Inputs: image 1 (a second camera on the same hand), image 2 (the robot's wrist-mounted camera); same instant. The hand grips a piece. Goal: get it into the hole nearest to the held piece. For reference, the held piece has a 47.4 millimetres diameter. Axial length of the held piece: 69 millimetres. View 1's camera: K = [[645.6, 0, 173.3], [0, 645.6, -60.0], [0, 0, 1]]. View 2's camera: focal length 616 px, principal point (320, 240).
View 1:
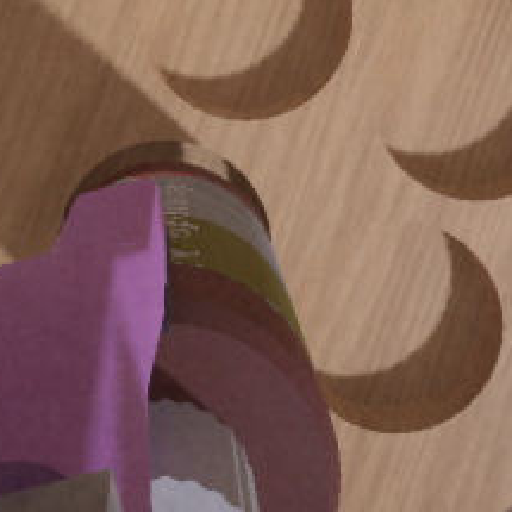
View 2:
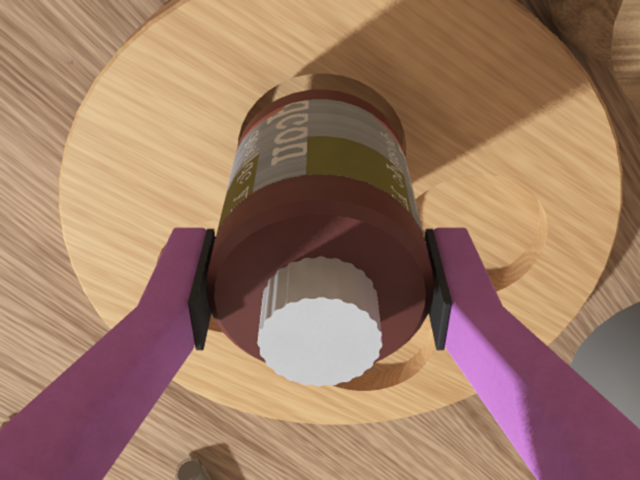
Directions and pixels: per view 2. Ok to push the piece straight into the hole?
Yes. It's lined up and straight, so slide it straight in.
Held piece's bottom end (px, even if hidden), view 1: (164, 266)
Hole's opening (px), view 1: (164, 247)
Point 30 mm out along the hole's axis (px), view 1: (164, 325)
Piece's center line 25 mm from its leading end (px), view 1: (163, 336)
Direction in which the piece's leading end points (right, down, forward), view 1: [-0.01, 0.00, 1.00]
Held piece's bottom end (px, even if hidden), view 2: (320, 166)
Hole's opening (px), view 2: (321, 155)
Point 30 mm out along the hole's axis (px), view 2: (322, 211)
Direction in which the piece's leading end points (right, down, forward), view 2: [0.00, -0.58, 0.81]
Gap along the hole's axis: 7 mm
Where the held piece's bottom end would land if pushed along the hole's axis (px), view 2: (320, 154)
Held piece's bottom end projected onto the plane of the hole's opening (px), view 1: (164, 249)
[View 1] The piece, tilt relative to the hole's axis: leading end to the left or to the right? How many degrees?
0 deg
